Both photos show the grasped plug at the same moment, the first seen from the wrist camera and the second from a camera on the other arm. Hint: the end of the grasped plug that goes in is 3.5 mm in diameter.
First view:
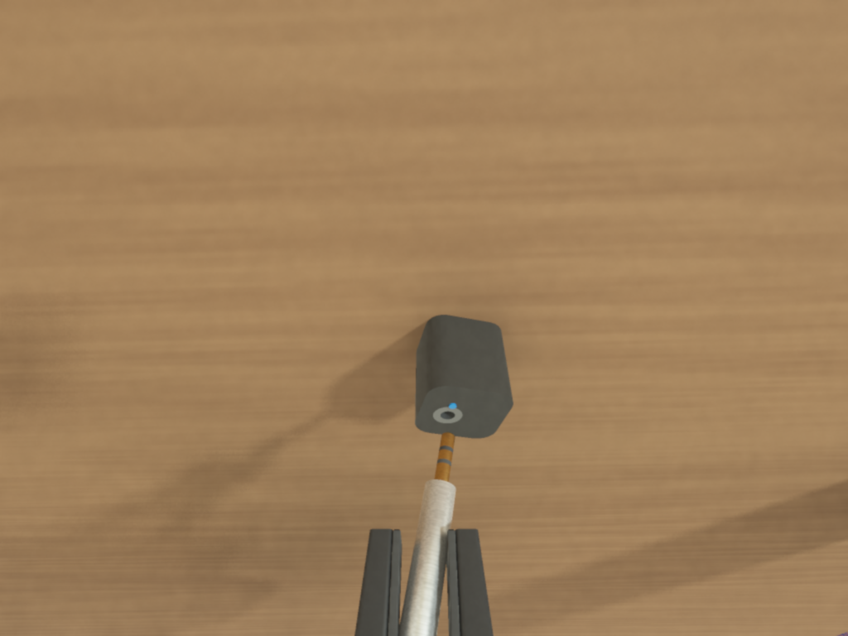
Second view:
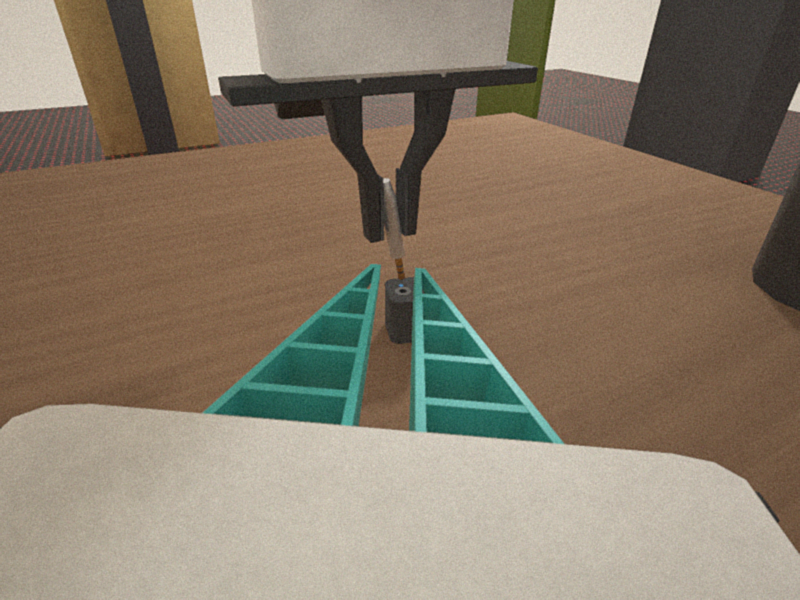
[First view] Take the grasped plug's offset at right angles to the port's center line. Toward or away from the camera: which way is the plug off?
Toward the camera
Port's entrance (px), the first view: (447, 415)
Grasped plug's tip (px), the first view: (448, 434)
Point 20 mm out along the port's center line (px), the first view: (450, 487)
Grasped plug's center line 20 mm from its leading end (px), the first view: (436, 512)
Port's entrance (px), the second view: (402, 291)
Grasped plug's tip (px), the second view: (401, 278)
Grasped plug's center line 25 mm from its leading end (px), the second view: (393, 234)
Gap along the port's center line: 6.5 mm
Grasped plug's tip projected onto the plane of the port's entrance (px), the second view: (401, 289)
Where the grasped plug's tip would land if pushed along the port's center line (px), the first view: (447, 412)

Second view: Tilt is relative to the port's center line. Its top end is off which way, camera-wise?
Toward the camera.

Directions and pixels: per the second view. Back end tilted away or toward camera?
toward
